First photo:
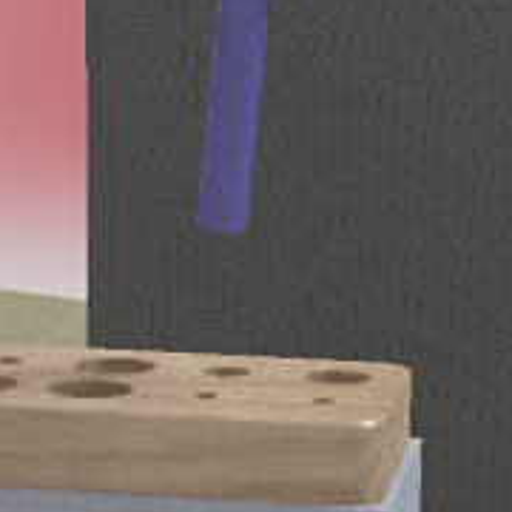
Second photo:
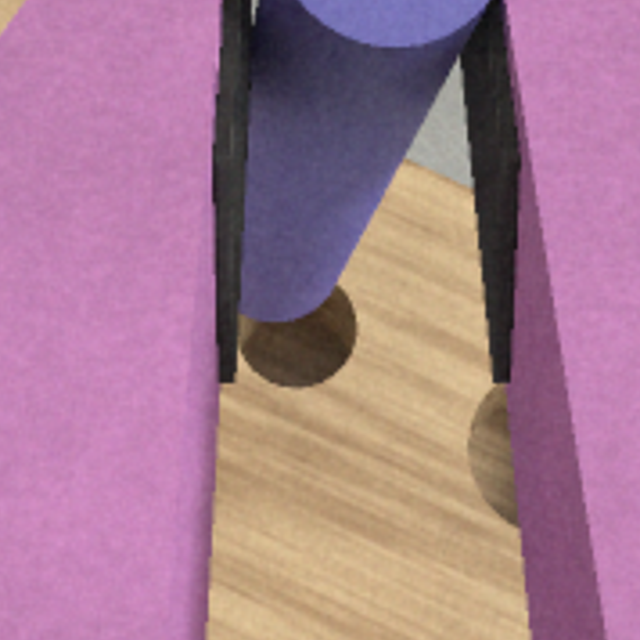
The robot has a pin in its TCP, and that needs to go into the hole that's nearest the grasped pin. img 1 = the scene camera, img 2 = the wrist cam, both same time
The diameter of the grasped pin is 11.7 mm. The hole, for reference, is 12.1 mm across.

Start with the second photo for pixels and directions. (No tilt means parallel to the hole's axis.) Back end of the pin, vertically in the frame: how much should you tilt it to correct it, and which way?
6°, up
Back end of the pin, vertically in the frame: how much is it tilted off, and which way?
6°, down
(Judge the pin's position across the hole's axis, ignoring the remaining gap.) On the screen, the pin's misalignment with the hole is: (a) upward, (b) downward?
(b) downward
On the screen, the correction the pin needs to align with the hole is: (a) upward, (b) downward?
(a) upward
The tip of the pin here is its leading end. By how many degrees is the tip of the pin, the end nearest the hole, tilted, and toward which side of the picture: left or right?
4° to the left
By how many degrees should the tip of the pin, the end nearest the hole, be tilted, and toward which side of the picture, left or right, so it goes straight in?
4° to the right
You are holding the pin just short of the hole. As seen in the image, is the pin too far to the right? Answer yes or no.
No
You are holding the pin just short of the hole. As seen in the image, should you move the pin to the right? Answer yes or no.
Yes
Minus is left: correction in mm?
2 mm
